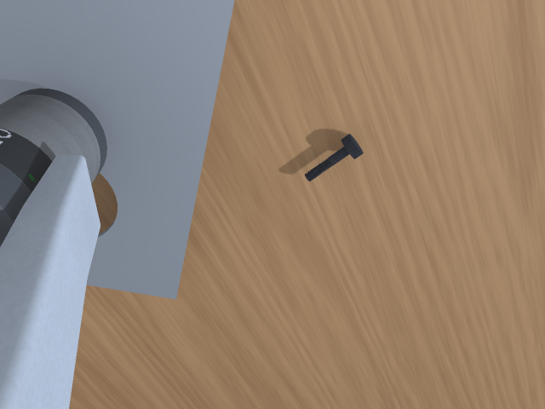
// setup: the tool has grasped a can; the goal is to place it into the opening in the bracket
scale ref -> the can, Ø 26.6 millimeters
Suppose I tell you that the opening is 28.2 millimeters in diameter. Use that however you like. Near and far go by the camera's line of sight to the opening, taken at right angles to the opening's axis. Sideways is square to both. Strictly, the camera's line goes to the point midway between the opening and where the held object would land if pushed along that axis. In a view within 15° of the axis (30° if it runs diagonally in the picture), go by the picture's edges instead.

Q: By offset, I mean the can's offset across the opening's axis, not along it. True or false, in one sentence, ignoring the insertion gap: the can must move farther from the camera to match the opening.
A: True, it must move farther from the camera.
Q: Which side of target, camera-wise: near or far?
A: Near.
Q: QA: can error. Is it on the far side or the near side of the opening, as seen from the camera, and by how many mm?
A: Near side, 17.4 mm
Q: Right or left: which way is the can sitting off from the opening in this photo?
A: left
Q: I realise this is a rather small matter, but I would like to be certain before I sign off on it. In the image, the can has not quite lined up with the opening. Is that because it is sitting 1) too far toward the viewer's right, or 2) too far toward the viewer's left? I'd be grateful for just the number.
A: 2
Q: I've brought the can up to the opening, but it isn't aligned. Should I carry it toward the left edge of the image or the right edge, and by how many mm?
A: The right edge, 11.0 mm
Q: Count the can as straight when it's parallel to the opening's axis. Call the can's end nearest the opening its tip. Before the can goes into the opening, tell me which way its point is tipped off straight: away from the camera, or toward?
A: Away
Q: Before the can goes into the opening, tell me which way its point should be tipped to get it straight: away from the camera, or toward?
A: Toward
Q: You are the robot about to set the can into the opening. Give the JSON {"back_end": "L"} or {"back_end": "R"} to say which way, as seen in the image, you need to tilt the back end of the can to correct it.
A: {"back_end": "R"}
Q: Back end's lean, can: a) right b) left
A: b
